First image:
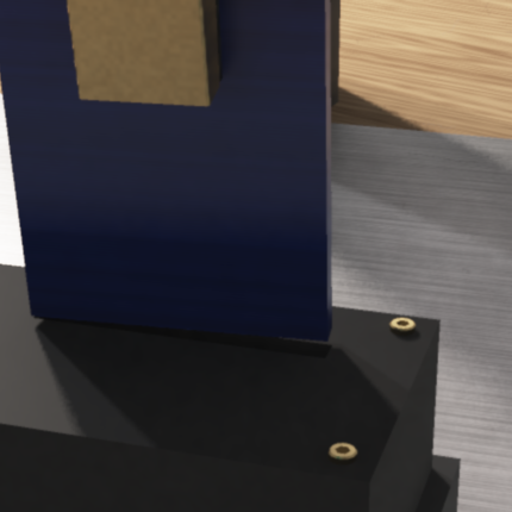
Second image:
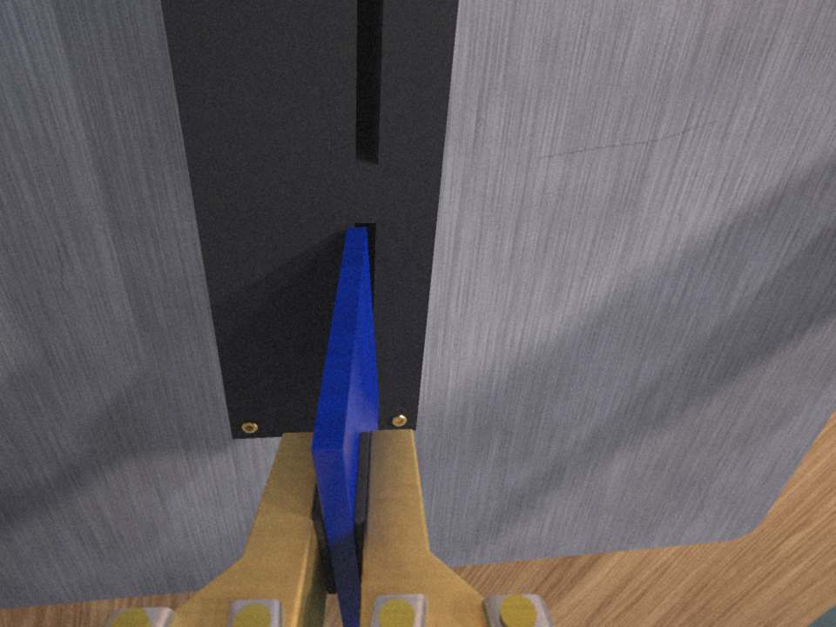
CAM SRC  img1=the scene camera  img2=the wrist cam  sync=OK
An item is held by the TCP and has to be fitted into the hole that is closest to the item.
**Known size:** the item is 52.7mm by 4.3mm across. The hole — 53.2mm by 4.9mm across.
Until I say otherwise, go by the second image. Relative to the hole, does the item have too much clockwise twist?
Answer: No.
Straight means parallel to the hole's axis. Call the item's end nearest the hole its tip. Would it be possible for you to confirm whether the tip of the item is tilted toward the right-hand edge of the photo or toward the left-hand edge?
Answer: It is tilted toward the right-hand edge.
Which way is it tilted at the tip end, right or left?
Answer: right
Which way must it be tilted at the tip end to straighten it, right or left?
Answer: left
